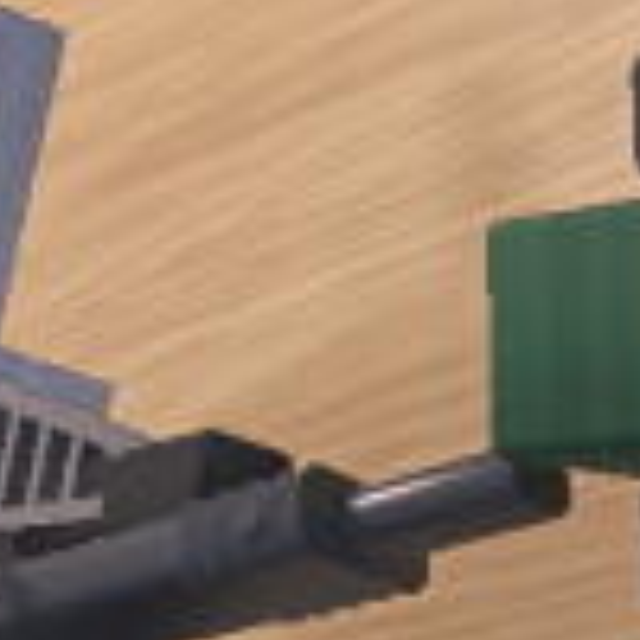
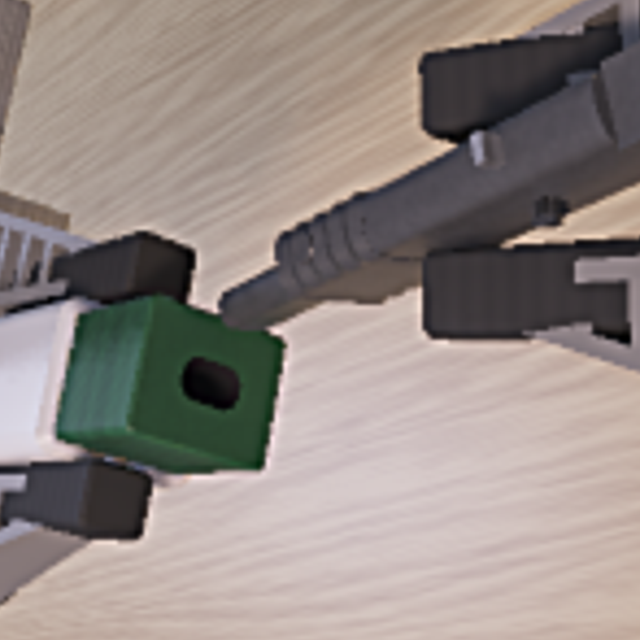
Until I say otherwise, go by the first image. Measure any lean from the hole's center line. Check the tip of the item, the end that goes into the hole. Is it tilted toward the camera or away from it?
Away from it
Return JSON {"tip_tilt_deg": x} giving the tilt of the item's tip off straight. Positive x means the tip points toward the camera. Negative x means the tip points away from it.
{"tip_tilt_deg": -2}
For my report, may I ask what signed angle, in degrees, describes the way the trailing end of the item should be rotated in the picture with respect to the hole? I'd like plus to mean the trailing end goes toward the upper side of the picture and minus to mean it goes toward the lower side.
+10°
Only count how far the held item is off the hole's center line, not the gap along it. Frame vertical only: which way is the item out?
Toward the bottom
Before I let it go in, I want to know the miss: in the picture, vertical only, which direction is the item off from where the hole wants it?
Down
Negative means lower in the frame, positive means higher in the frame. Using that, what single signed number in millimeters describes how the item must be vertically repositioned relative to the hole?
+7.2 mm
